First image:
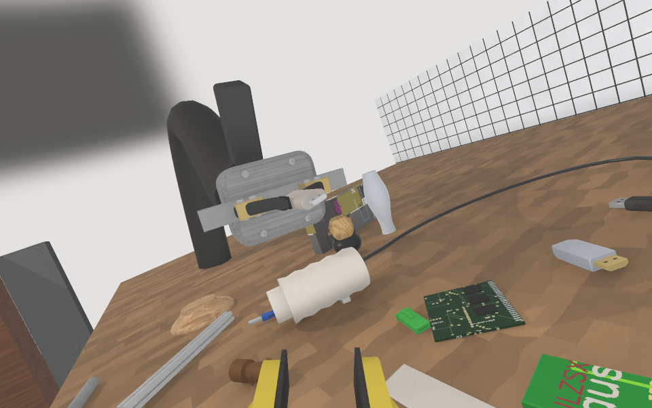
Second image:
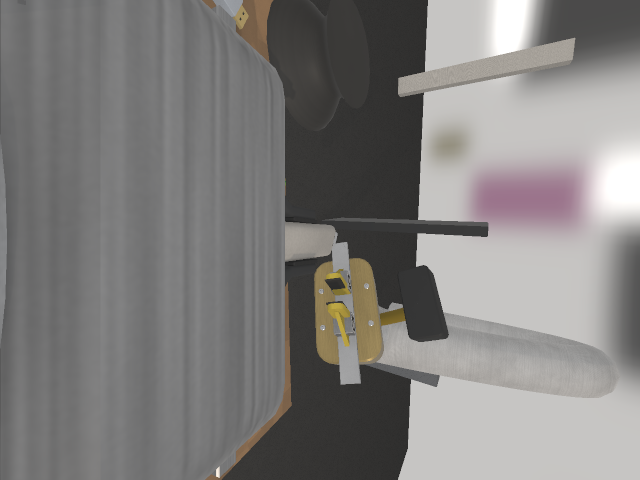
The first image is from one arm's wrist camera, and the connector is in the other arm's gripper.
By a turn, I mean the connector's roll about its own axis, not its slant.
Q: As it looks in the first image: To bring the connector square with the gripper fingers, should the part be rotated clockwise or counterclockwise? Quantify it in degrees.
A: Clockwise, 14.7°
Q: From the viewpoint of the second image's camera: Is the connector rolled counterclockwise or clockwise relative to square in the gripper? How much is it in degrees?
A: Clockwise, 14.7°
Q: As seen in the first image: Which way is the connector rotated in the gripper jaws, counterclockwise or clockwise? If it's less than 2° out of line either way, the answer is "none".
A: Counterclockwise
